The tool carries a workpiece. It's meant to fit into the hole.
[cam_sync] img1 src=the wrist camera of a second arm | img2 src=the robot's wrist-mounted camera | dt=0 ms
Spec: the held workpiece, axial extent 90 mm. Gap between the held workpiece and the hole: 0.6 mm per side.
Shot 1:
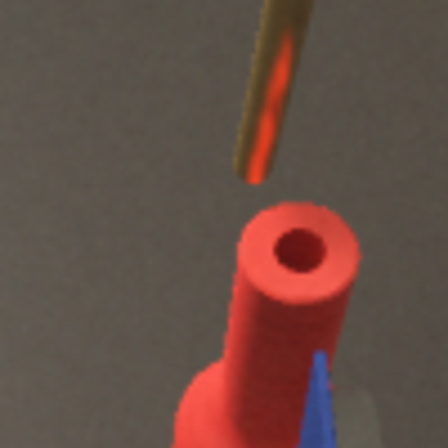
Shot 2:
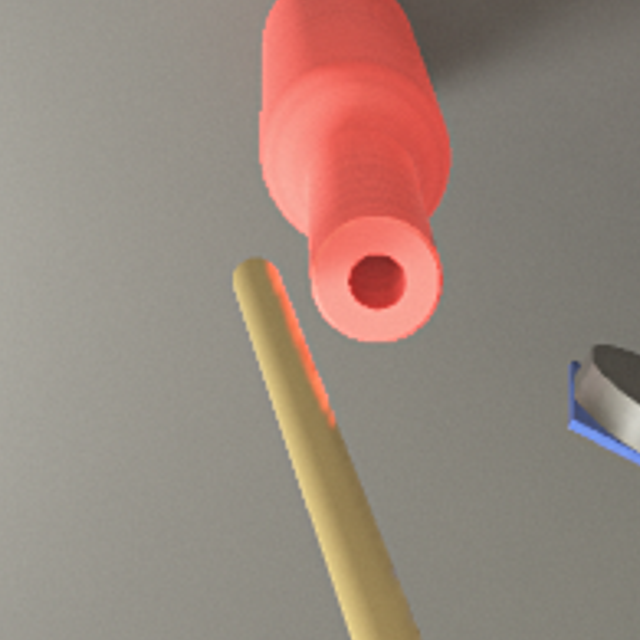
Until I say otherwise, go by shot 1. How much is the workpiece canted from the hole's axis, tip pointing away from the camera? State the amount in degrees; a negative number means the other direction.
9

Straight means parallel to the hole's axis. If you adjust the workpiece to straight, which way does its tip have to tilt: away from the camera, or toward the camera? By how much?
Toward the camera, 9 degrees

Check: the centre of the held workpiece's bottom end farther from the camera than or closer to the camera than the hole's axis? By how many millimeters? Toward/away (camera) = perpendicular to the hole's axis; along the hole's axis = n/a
9 mm farther

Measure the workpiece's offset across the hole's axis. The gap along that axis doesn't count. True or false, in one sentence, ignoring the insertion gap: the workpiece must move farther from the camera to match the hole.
False, it must not move farther from the camera.

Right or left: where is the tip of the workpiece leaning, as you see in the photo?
left

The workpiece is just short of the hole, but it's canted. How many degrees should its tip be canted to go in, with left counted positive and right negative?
-2°
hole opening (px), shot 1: (300,250)
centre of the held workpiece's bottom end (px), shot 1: (252,165)
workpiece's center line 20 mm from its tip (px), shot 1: (274,67)
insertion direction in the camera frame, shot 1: [0.00, 0.42, 0.91]
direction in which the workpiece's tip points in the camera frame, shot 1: [0.00, 0.26, 0.96]
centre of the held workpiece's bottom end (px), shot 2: (255,279)
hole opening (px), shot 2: (377,282)
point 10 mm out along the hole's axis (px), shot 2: (384,321)
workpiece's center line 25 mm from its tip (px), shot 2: (301,405)
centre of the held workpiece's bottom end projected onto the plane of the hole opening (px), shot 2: (255,277)
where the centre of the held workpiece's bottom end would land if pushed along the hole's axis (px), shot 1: (252,168)

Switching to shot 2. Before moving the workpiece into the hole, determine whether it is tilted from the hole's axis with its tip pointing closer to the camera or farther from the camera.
closer

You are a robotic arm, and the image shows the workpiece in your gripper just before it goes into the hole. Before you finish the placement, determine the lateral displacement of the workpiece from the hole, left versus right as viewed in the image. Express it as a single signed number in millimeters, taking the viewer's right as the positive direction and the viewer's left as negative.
-11 mm
